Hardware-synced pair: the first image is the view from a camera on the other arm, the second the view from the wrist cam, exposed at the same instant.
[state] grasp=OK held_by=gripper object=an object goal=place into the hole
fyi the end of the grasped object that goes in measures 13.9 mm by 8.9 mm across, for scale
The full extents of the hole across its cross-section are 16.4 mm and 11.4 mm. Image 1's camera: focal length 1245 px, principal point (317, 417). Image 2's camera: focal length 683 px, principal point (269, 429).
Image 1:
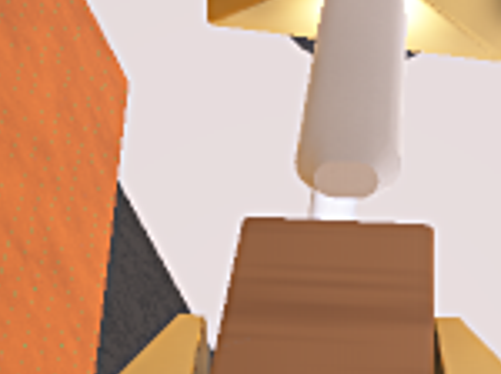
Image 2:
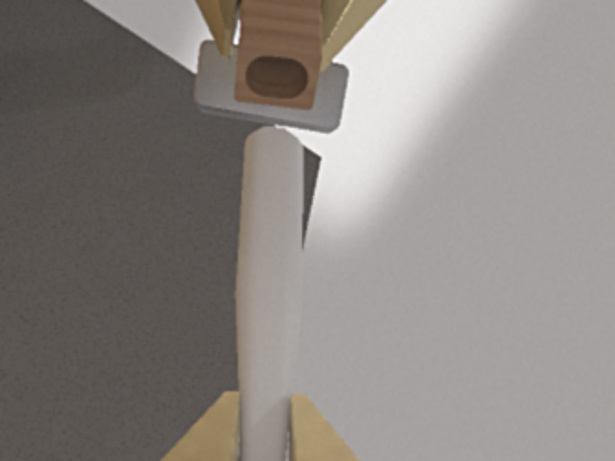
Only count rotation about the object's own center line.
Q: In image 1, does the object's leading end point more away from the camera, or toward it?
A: Toward

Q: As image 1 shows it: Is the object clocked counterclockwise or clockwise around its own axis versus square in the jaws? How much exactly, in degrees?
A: 5° counterclockwise
